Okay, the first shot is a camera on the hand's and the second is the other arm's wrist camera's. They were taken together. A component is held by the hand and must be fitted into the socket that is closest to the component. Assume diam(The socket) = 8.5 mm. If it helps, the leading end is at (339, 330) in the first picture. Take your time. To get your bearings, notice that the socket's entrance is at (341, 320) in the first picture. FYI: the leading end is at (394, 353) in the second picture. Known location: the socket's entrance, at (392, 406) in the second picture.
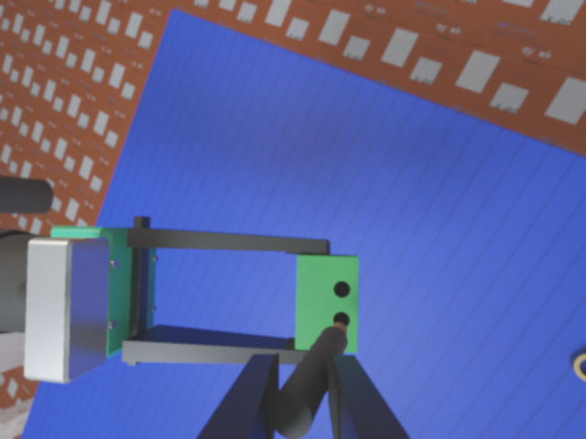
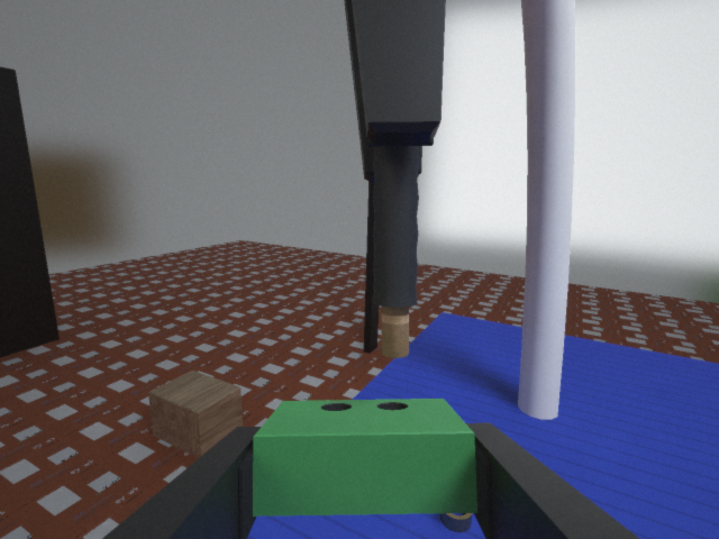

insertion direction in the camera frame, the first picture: [0.11, 0.04, 0.99]
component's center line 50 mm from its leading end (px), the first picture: (313, 375)
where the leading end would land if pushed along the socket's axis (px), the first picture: (338, 321)
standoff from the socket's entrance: 14.8 mm
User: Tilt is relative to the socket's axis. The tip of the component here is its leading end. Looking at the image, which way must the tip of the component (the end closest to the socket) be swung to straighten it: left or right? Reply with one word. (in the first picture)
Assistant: left
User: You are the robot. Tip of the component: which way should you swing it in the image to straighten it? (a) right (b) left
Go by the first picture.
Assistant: b
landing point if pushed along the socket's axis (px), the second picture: (396, 407)
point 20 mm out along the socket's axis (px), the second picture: (390, 335)
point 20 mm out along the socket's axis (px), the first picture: (343, 331)
